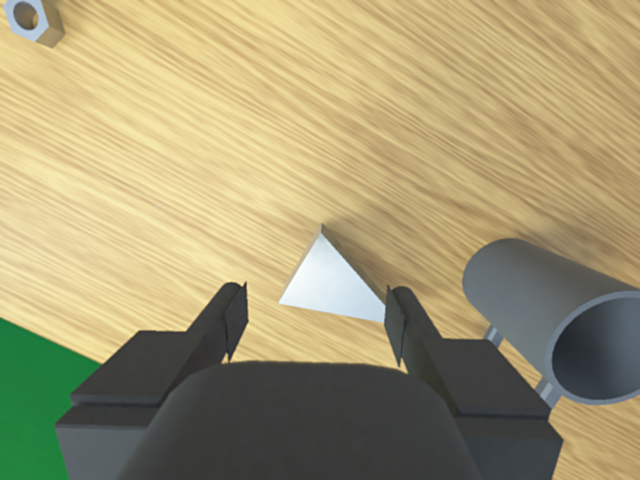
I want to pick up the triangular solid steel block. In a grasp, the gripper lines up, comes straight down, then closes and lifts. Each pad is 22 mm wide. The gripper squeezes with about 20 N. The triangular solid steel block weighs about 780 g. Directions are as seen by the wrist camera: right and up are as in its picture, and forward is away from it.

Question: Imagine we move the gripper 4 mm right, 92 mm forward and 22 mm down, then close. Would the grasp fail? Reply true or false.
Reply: true

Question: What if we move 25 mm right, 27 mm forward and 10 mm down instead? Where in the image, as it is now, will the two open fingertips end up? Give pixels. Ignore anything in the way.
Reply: (303, 308) and (419, 311)

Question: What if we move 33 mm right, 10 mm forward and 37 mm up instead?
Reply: (314, 227) and (444, 230)
